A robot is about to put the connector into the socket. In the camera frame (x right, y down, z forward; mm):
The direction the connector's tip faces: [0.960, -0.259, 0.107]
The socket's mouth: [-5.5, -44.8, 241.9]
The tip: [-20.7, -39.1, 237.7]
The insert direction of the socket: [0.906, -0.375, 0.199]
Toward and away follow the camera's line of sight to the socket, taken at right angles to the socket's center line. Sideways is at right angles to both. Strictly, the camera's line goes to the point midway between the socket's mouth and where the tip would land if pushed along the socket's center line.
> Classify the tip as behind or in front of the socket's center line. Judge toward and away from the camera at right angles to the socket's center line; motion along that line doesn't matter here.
in front
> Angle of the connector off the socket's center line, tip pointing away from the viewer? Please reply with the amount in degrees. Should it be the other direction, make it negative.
-7
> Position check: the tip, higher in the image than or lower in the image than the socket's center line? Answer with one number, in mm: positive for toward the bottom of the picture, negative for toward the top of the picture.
-0.7
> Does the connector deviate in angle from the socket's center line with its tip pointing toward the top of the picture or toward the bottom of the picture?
down
